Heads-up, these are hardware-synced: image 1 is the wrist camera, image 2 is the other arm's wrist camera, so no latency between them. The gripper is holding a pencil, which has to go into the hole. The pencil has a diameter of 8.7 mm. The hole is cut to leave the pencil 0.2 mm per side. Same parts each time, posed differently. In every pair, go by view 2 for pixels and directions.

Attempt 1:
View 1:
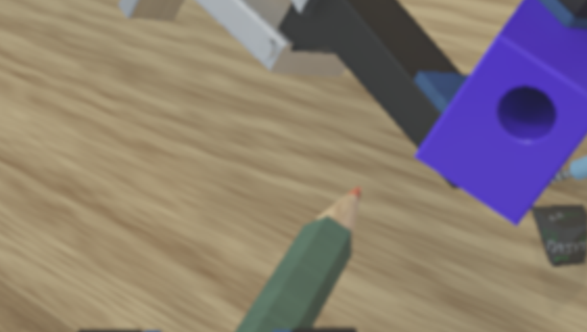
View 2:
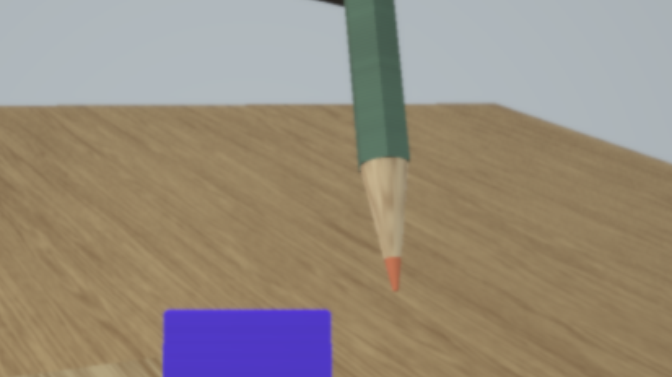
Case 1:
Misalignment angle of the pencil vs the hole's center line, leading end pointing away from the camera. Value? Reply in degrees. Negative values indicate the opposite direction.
-3
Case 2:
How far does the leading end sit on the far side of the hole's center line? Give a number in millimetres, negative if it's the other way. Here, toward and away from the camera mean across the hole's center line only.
-14
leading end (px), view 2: [395, 290]

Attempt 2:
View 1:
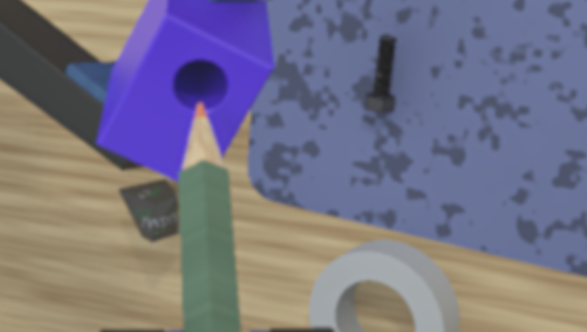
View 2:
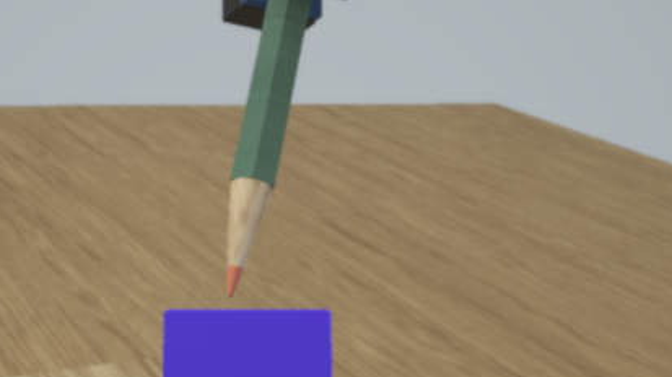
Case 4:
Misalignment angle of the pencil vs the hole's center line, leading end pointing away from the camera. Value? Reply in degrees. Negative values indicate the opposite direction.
-8
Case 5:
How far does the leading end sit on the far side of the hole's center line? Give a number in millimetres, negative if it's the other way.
1
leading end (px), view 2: [229, 296]

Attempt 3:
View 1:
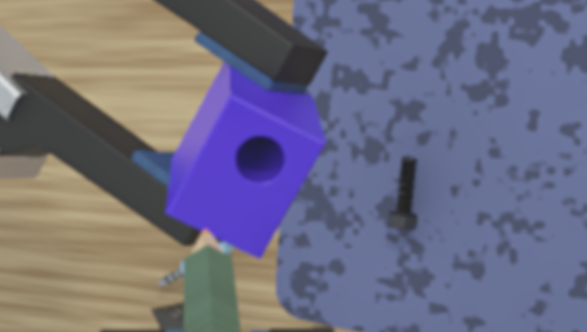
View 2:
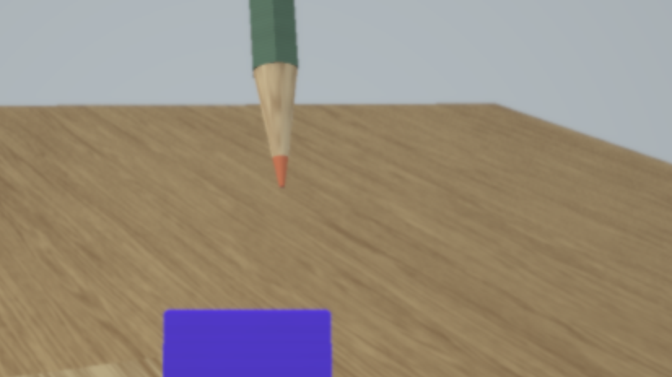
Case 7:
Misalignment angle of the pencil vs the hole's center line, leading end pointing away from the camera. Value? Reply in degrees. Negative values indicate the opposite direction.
0
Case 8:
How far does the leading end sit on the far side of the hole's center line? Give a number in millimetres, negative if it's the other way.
-6
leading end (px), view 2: [282, 187]
